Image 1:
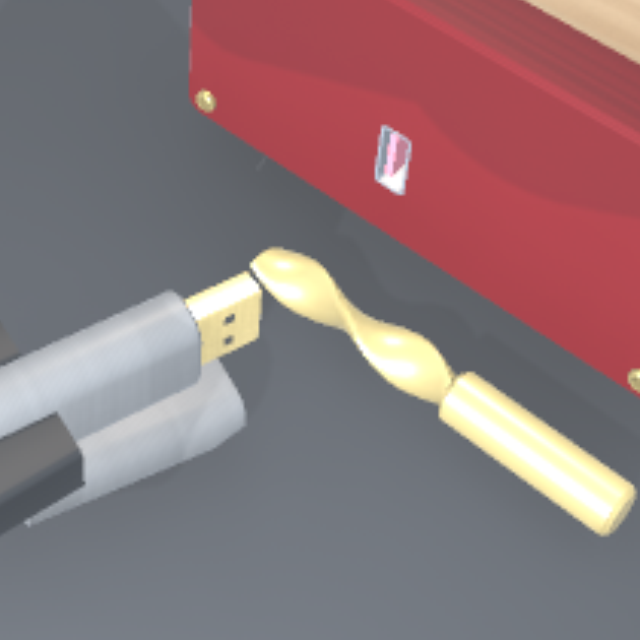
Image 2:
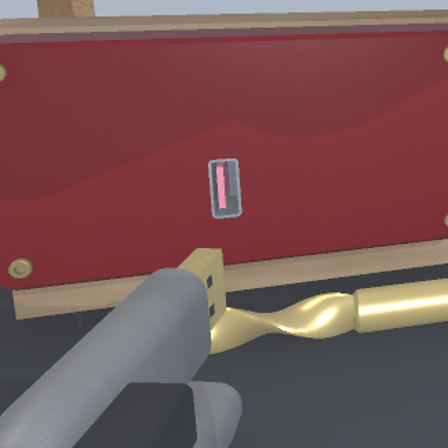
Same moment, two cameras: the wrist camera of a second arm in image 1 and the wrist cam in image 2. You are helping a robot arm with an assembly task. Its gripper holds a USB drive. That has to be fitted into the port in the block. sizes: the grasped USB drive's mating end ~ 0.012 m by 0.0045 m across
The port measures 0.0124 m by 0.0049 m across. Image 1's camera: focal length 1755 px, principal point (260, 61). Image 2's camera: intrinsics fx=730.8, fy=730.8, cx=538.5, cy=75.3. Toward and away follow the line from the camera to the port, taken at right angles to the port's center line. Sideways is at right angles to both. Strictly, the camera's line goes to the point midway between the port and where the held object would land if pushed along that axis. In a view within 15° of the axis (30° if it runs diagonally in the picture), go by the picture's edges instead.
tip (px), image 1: (253, 304)
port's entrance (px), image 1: (392, 160)
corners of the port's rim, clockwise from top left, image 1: (384, 127), (408, 142), (400, 193), (377, 178)
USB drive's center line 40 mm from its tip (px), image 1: (17, 415)
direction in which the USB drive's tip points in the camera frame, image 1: [0.85, -0.34, 0.40]
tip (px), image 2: (212, 279)
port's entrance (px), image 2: (225, 188)
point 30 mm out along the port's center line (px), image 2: (212, 245)
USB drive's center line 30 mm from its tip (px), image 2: (115, 387)
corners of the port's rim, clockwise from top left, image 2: (211, 162), (235, 160), (239, 213), (215, 216)
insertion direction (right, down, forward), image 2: [-0.32, -0.20, 0.93]
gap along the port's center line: 35.6 mm
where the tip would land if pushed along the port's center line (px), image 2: (227, 204)
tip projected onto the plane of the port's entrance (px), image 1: (391, 177)
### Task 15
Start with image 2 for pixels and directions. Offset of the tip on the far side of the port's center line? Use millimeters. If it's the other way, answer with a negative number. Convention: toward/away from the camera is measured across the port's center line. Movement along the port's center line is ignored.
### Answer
3.7
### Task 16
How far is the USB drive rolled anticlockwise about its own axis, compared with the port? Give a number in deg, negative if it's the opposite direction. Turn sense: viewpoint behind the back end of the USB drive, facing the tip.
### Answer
0
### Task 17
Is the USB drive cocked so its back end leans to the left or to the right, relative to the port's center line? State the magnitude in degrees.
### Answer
left, 18°
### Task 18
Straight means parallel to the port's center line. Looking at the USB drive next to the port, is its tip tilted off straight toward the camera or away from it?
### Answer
Its tip is tilted off toward the camera.
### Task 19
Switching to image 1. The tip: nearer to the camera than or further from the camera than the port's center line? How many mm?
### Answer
further, 3.4 mm
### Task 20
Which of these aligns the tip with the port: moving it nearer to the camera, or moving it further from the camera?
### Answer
nearer
